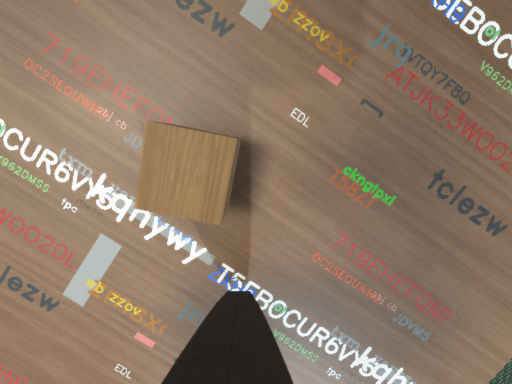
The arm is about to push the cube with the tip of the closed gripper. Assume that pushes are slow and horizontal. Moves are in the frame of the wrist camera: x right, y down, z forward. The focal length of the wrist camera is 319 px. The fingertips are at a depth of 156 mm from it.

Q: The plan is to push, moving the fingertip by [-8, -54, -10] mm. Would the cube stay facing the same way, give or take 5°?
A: No.

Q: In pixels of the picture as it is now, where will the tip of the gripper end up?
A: [219, 186]

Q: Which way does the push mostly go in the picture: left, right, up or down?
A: up

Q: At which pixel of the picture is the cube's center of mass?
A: [193, 169]

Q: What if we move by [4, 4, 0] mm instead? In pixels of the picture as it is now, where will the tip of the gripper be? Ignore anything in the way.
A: [246, 306]

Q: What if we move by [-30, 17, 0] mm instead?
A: [178, 330]
